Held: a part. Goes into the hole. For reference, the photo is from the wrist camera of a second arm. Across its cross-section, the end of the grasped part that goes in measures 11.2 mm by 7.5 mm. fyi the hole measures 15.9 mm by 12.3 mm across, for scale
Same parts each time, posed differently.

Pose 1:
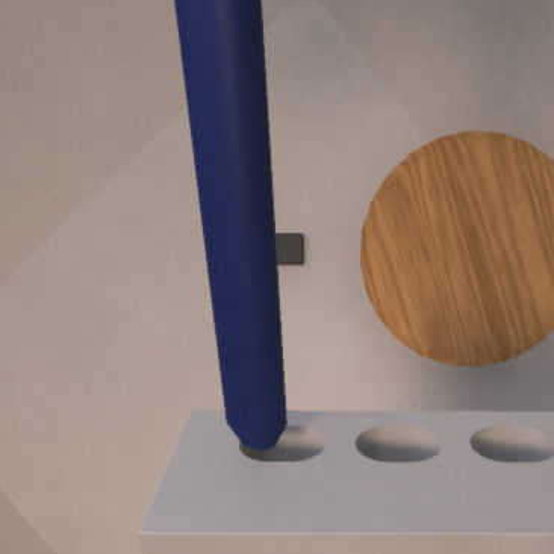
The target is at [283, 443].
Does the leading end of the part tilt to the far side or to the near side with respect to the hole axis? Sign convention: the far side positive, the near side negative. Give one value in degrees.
-2
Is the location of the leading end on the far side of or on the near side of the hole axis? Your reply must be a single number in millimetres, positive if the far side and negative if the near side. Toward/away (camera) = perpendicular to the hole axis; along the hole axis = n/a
-2.5
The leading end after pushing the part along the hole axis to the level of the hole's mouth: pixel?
[259, 452]

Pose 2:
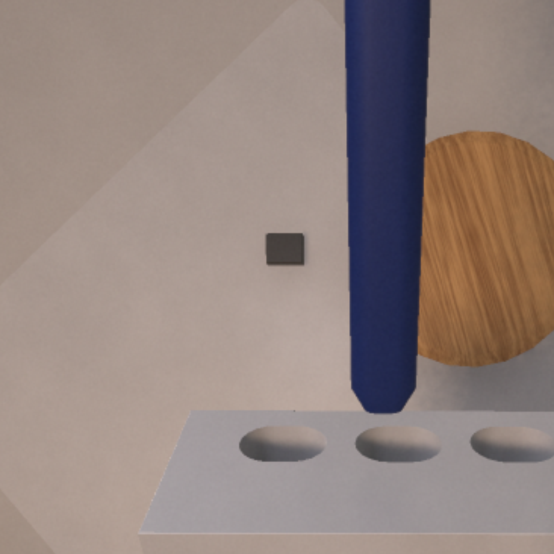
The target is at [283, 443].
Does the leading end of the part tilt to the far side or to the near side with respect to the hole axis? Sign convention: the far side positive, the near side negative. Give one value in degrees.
-7
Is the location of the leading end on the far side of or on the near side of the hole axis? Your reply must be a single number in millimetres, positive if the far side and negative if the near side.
-2.0
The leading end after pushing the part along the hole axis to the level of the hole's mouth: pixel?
[382, 446]
